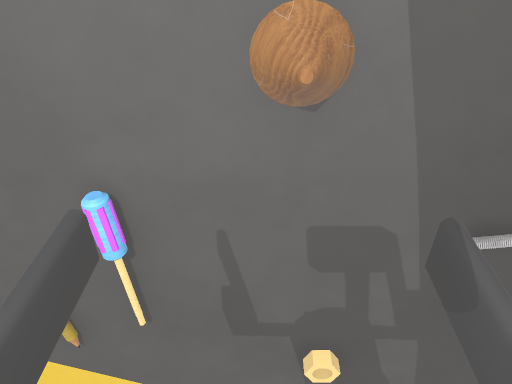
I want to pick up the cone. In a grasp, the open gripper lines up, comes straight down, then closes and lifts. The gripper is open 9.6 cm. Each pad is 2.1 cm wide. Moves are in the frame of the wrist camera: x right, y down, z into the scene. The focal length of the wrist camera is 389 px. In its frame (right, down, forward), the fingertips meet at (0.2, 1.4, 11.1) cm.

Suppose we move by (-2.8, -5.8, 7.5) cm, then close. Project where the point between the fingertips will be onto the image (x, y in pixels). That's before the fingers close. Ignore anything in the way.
(201, 99)

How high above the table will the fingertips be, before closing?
1.6 cm

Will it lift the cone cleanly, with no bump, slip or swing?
No.
